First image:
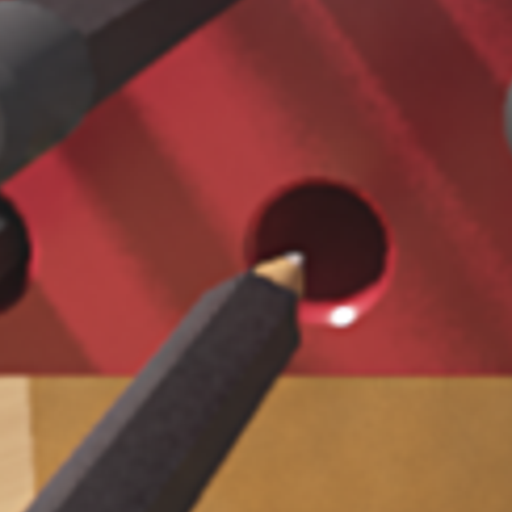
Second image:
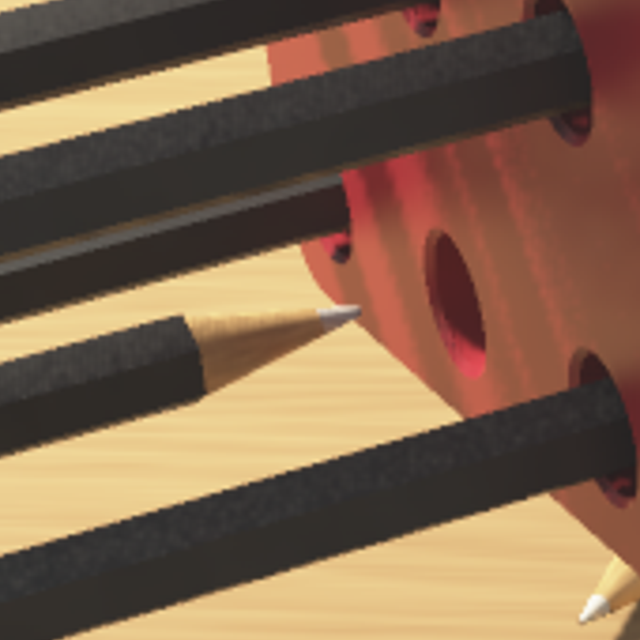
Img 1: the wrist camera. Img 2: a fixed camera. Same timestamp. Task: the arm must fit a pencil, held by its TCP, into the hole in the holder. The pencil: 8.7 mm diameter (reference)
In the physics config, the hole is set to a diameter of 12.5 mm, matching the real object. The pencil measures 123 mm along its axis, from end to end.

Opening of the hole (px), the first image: [319, 250]
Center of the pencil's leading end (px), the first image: [296, 261]
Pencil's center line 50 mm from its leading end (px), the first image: [132, 483]
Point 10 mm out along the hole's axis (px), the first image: [296, 283]
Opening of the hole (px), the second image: [454, 303]
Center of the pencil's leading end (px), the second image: [360, 311]
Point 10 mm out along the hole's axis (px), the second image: [350, 332]
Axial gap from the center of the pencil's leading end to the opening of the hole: 0.9 cm
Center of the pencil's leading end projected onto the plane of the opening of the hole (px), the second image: [451, 285]
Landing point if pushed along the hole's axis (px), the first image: [317, 232]
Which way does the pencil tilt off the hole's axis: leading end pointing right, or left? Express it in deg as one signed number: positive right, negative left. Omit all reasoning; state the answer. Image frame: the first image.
0
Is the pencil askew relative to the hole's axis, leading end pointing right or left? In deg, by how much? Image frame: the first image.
0 degrees
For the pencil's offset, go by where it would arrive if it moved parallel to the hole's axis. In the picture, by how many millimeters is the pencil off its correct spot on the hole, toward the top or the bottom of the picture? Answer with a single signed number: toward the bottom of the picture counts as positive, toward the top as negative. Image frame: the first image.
-2 mm
